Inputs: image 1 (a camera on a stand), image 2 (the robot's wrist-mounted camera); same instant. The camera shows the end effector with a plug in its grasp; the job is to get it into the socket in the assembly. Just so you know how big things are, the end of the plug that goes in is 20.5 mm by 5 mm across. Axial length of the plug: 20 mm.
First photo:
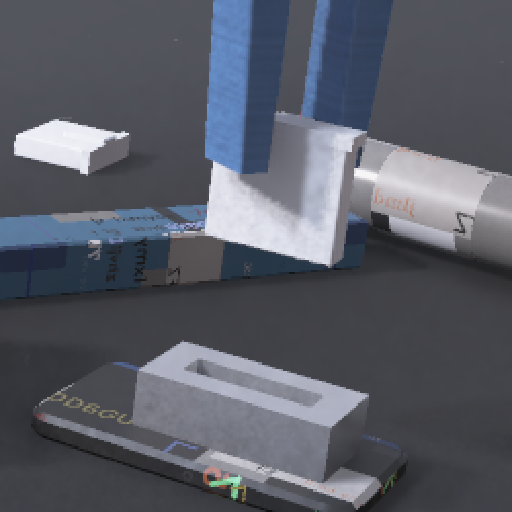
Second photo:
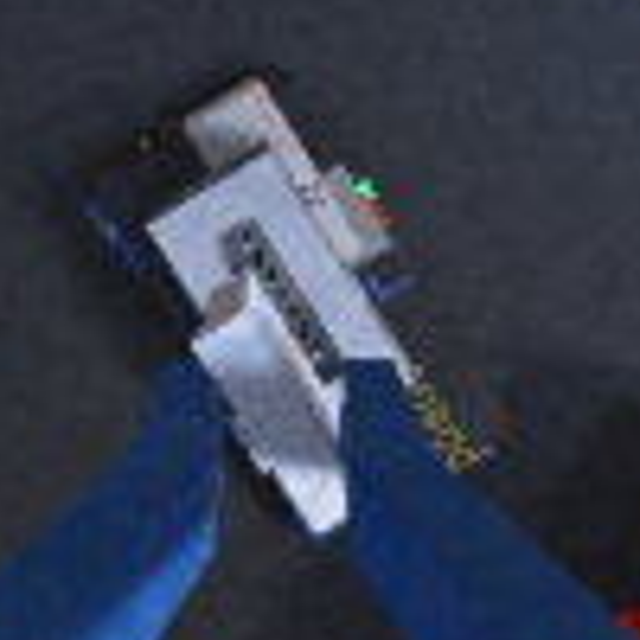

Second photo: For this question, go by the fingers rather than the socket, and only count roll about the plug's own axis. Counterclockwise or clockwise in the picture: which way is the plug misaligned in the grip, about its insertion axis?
counterclockwise
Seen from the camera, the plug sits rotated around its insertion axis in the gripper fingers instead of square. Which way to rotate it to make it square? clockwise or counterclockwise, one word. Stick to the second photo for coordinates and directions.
clockwise
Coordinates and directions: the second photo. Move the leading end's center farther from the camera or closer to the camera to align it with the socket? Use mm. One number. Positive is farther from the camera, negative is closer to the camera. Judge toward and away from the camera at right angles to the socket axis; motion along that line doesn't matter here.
-0.1
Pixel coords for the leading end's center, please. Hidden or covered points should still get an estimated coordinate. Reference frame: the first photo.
(272, 247)
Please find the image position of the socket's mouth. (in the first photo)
(253, 382)
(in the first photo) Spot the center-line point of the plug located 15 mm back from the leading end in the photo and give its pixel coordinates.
(285, 150)
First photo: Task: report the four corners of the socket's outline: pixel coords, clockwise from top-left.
(182, 369), (198, 358), (325, 396), (311, 407)
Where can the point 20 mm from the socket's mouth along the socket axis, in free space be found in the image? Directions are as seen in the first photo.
(270, 257)
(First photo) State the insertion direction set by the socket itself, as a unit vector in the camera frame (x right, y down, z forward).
[-0.11, 0.96, 0.25]
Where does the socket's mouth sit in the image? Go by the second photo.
(281, 306)
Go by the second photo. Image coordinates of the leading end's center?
(280, 362)
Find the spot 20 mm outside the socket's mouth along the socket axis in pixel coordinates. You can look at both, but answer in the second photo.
(282, 357)
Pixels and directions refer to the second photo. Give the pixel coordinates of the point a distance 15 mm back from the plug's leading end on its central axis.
(280, 409)
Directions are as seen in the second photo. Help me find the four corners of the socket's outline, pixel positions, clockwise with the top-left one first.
(209, 240), (253, 214), (352, 370), (309, 395)
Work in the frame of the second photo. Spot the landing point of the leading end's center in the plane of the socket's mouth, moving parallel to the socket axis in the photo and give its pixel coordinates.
(280, 306)
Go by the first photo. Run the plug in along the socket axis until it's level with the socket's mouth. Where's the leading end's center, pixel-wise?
(254, 382)
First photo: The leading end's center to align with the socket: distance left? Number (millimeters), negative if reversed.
0.1
